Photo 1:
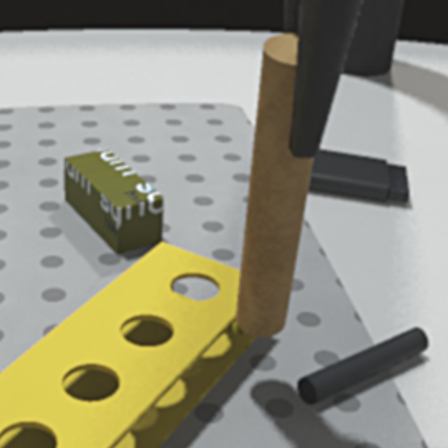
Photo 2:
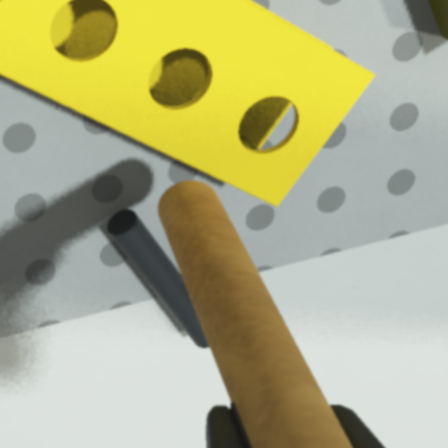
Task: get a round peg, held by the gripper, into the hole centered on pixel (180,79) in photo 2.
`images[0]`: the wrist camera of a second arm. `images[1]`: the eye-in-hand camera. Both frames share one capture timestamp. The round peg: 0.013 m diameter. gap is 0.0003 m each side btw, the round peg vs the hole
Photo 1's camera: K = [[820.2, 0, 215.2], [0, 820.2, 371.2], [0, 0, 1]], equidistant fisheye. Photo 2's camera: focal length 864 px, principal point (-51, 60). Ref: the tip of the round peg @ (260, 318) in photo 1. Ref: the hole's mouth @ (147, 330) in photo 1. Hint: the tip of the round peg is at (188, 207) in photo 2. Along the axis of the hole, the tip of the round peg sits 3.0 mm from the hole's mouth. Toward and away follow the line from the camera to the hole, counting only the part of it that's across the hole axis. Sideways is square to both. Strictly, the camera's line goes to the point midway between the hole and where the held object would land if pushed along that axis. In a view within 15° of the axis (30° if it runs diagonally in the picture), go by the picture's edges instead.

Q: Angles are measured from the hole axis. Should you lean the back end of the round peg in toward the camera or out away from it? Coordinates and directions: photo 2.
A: away
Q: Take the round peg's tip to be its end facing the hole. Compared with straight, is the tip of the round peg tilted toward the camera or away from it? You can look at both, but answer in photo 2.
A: The tip is tilted 8.5° away from the camera.
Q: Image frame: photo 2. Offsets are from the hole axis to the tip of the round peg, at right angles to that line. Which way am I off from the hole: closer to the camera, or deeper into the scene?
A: Deeper into the scene.
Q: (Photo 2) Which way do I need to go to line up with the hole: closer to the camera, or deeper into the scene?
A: Closer to the camera.
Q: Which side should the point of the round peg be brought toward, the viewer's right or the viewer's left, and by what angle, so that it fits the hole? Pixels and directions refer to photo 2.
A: The viewer's left, 7.0°
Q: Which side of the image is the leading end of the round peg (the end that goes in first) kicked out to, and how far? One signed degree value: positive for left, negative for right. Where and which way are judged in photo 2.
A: -7.0°
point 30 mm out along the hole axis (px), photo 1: (151, 226)
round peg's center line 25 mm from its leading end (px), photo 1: (270, 245)
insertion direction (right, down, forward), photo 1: [-0.08, 0.76, 0.64]
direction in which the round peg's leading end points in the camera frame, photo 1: [-0.05, 0.63, 0.77]
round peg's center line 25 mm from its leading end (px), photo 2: (220, 276)
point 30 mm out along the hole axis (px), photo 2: (252, 148)
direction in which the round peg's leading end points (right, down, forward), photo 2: [0.03, -0.35, 0.94]
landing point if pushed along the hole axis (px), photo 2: (182, 200)
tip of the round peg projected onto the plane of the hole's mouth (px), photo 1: (259, 328)
